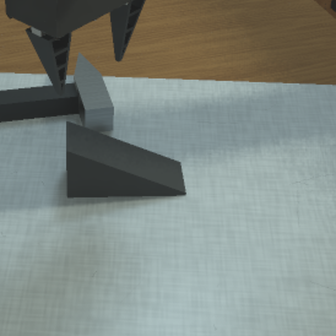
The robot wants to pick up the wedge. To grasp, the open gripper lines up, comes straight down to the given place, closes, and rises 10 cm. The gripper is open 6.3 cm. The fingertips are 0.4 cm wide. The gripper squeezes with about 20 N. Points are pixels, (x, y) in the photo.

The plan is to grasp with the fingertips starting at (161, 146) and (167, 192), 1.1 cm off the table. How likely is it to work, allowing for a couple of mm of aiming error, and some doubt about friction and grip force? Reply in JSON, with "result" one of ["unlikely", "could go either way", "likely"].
{"result": "could go either way"}
